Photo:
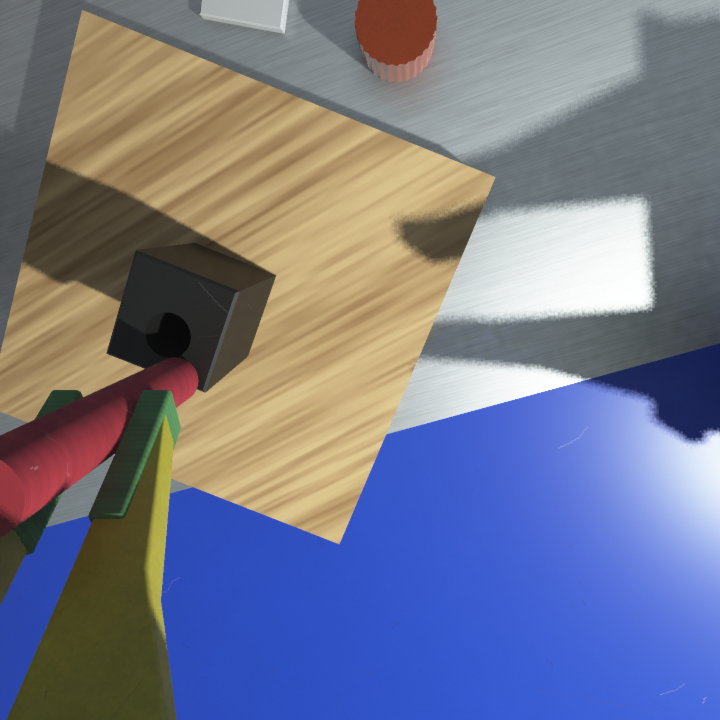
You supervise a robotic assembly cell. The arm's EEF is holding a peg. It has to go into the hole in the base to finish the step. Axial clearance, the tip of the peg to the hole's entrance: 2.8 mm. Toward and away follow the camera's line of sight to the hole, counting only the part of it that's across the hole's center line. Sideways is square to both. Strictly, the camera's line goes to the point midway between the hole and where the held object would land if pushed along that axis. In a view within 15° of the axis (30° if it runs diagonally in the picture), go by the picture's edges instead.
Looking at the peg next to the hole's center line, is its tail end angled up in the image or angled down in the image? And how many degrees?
up, 2 degrees

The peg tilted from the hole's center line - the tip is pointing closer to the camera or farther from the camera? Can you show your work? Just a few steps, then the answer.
Tip at (175, 379)
50 mm back along its center line: (102, 423)
If it were straight, that would be at (87, 441)
The difference has a component of 22.1 px closer to the camera
At about 4.26 px/mm, that's 22.1 / 4.26 = 5.2 mm
Its tail end leans asin(5.2 / 50) = 6° that way, so its tip points farther from the camera
Answer: farther
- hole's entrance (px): (168, 335)
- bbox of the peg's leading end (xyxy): [152, 357, 198, 402]
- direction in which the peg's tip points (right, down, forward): [0.00, -0.15, 0.99]
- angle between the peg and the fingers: 30 degrees
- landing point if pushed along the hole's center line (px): (179, 377)
